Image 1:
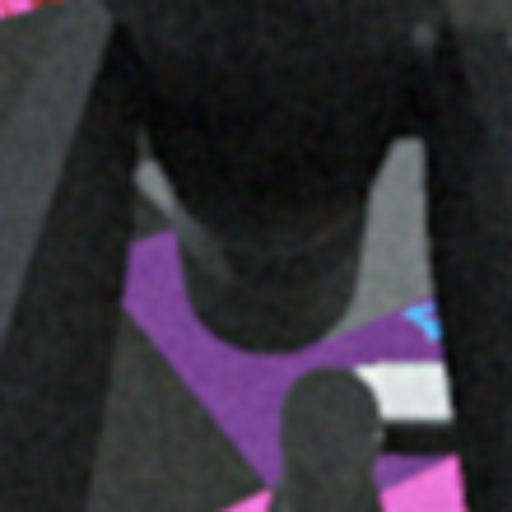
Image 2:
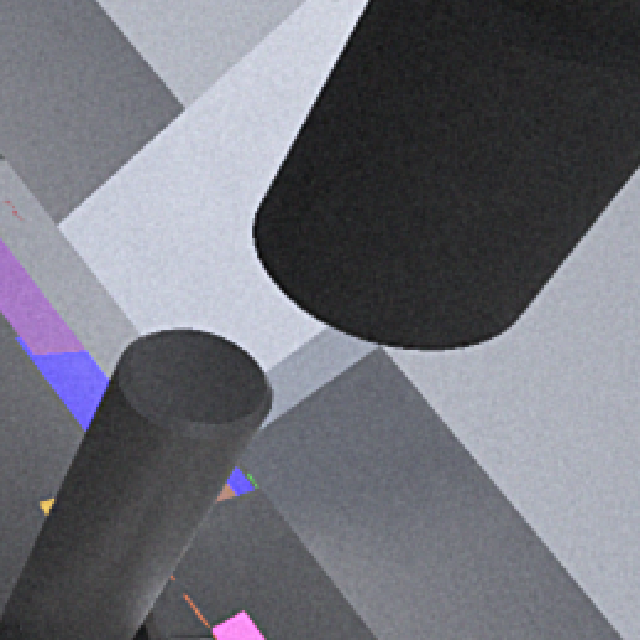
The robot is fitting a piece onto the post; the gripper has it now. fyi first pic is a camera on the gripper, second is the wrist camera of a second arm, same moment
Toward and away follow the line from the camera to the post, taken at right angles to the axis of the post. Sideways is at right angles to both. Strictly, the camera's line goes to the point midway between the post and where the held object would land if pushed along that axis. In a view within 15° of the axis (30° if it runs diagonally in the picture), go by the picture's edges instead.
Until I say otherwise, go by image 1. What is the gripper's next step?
Shift the piece 4 mm to the right and 10 mm nearer to the camera. Then push it straight on.
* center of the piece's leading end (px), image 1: [270, 268]
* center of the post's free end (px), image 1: [330, 415]
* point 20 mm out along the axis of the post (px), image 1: [335, 337]
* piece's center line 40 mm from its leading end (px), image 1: [271, 22]
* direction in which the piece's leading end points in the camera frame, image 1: [-0.03, 0.52, 0.85]
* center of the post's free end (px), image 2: [198, 375]
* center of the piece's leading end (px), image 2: [386, 258]
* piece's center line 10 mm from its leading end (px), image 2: [498, 86]
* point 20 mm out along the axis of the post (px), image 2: [394, 5]
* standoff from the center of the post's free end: 3 mm
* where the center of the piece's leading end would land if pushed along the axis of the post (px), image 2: [359, 301]
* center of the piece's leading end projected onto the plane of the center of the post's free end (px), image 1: [271, 280]

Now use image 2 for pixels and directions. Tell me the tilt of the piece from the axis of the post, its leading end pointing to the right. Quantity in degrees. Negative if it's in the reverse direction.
-1

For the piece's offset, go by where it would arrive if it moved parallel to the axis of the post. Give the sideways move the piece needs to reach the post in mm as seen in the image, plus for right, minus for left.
-5 mm

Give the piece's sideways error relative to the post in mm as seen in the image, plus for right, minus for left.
+5 mm
